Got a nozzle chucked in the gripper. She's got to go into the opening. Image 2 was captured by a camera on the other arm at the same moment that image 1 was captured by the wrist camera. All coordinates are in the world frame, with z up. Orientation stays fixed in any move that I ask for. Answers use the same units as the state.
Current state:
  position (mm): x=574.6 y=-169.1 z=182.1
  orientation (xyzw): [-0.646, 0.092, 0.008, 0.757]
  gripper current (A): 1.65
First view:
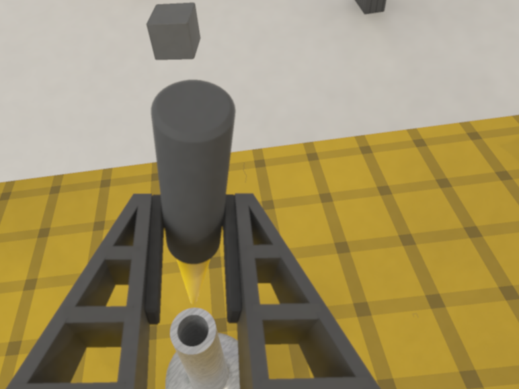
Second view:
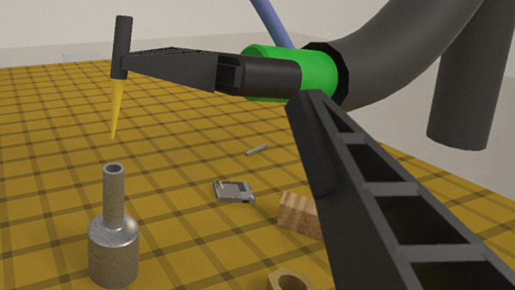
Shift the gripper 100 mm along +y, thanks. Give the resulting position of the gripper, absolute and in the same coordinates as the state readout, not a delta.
x=574.6 y=-69.1 z=182.1
